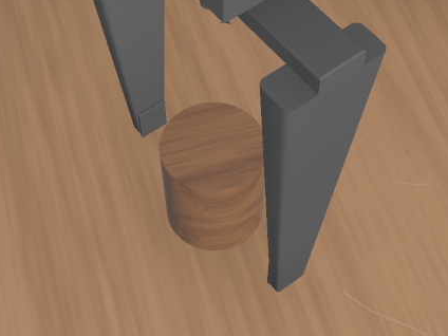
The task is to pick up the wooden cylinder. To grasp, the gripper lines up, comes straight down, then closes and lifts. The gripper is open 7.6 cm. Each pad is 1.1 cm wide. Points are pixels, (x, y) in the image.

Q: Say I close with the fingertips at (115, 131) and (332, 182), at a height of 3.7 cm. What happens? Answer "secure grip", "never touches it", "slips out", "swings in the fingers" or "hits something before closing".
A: secure grip
